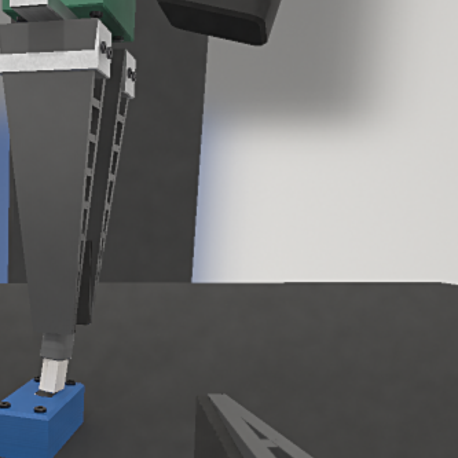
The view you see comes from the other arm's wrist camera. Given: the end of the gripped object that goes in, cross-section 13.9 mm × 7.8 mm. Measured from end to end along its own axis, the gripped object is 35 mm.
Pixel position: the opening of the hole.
(47, 391)
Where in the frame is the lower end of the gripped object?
(50, 389)
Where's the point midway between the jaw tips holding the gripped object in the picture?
(63, 327)
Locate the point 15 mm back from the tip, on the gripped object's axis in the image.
(55, 356)
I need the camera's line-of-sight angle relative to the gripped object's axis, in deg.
79
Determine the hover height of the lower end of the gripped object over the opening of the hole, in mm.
1.4
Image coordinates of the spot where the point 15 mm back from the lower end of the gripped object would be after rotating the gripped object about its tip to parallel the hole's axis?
(51, 357)
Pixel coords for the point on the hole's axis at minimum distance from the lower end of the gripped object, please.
(47, 389)
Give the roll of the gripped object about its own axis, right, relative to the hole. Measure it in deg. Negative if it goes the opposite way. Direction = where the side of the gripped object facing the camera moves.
-1
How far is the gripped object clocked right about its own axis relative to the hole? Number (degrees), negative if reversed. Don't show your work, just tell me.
-1
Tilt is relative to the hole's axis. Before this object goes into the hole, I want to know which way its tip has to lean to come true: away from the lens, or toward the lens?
Away from the lens
